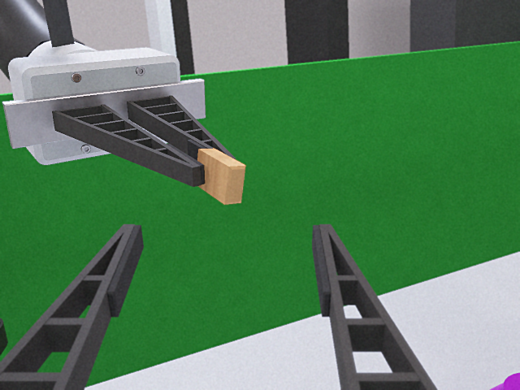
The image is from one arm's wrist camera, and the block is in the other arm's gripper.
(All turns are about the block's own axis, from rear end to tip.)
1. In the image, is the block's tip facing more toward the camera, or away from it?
Toward

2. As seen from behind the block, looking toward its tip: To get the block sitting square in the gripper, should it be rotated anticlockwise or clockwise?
Clockwise

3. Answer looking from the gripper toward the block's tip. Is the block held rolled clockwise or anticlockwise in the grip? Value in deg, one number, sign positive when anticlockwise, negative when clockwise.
+9
